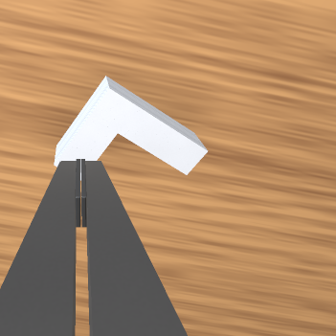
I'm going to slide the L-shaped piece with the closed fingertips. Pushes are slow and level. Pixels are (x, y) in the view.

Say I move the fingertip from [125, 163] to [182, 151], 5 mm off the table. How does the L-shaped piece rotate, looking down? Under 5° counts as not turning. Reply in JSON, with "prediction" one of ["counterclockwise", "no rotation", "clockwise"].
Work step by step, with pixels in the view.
In the view, it goes mostly right.
The center of mass is at [124, 130]. Projected to the push's height, it's at [122, 125].
The push's line passes below the center of mass.
Pushing right, below the center of mass, turns it counterclockwise.
Answer: {"prediction": "counterclockwise"}
